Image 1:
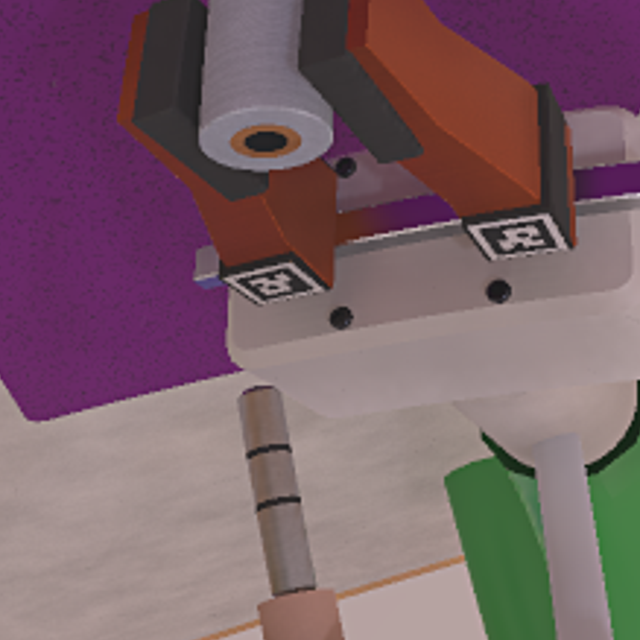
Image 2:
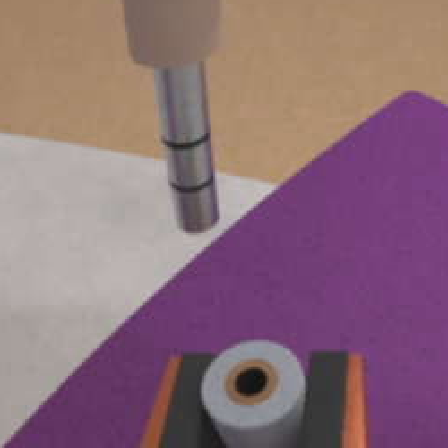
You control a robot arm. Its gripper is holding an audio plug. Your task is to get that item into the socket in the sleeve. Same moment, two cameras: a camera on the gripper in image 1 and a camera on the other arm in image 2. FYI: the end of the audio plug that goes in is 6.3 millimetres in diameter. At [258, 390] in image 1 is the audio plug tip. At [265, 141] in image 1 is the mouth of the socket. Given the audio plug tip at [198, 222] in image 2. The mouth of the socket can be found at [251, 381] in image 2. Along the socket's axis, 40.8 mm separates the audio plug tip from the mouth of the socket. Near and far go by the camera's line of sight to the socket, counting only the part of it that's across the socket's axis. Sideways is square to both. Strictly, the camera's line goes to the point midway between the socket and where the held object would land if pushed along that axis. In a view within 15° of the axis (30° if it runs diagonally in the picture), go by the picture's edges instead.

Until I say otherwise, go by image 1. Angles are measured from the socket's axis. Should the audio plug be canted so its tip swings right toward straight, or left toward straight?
Right
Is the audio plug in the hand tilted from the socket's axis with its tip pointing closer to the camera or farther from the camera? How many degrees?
farther, 2°
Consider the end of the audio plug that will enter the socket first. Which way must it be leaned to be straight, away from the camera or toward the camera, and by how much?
Toward the camera, 2°
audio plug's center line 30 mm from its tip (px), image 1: [295, 597]
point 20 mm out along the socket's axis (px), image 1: [262, 258]
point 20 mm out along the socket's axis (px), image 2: [226, 318]
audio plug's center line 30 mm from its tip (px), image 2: [176, 44]
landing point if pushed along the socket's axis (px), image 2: [252, 375]
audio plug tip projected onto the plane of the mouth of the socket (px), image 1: [262, 137]
